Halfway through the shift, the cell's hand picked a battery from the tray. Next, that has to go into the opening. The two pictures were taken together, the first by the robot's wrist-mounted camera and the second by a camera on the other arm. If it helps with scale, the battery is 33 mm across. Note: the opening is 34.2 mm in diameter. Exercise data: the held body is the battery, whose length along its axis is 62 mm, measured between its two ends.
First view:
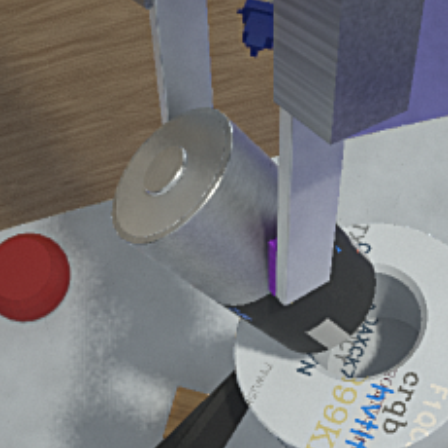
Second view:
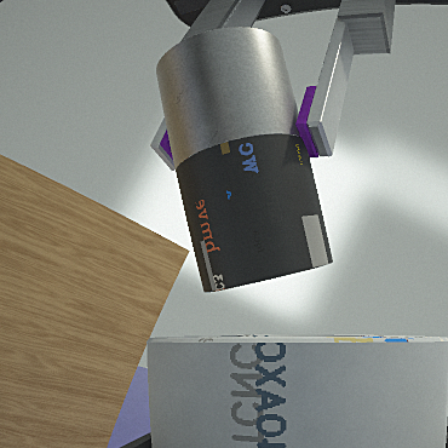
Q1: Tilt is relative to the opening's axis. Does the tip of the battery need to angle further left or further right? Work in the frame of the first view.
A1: Further left
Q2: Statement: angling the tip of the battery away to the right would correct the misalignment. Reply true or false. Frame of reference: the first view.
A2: false
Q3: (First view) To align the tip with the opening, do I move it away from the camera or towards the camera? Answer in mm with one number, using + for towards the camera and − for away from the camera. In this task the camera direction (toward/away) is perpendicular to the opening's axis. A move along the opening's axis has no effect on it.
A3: 2.9
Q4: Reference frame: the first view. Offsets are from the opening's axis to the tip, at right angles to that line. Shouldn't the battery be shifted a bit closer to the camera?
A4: Yes
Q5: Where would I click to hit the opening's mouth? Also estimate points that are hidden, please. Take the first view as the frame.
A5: [360, 319]
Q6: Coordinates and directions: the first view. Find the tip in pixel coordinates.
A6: [321, 296]
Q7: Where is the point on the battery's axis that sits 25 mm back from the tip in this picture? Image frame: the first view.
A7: [268, 253]
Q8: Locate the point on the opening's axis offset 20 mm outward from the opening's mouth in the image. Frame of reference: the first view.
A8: [345, 282]
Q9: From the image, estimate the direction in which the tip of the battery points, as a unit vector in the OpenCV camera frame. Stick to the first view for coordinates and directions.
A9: [0.59, 0.45, 0.67]
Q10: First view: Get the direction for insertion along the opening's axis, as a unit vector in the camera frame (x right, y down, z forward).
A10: [0.34, 0.55, 0.76]
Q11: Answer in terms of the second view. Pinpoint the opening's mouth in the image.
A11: [295, 335]
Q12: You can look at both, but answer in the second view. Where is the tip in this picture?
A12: [268, 277]
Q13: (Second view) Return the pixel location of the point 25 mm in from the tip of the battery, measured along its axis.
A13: [246, 181]
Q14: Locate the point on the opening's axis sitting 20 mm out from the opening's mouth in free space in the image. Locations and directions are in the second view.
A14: [295, 259]
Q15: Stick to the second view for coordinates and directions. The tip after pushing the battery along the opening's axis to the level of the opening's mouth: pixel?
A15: [268, 335]
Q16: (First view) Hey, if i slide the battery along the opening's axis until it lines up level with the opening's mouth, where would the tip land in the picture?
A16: [333, 322]
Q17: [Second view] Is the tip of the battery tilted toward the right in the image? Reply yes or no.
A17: yes
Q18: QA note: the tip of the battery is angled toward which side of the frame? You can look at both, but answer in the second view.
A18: Right
